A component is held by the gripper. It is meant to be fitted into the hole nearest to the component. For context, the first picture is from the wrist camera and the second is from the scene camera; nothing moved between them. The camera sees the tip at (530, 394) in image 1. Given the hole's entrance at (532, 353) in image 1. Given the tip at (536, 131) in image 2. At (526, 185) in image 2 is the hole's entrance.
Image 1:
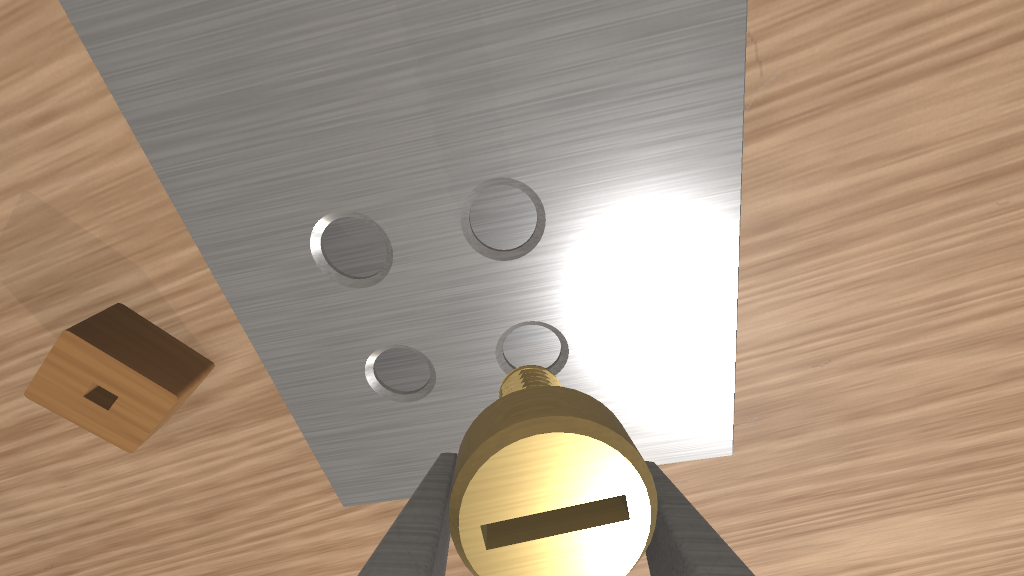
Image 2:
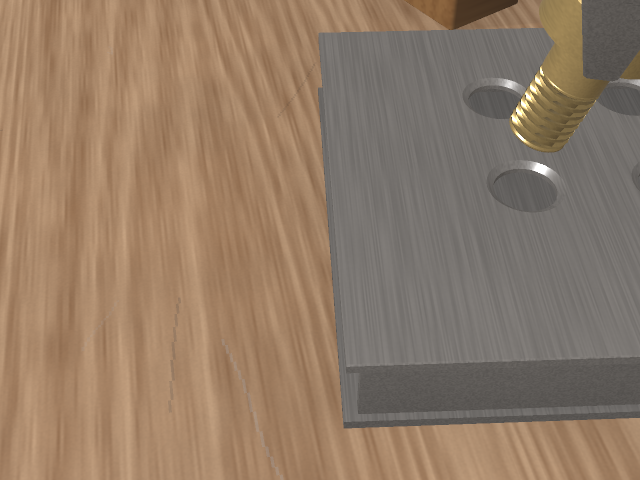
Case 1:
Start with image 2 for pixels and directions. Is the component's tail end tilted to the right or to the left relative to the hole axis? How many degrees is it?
right, 17°
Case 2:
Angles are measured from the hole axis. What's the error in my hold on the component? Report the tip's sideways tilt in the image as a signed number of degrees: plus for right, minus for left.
-17°
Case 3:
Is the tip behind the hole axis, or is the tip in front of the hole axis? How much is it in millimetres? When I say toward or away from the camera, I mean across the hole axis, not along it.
behind, 0.9 mm
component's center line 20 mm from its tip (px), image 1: (538, 435)
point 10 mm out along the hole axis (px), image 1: (533, 374)
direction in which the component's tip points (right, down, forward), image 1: [-0.03, -0.15, 0.99]
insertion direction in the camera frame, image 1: [0.01, -0.43, 0.91]
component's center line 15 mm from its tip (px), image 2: (565, 87)
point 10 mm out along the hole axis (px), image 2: (532, 156)
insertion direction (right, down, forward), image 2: [0.00, 0.71, 0.70]
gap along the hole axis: 17.3 mm
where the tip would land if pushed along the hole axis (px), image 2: (524, 182)
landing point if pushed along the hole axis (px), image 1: (528, 354)
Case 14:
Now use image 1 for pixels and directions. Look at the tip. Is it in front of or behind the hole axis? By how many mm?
behind, 0.3 mm
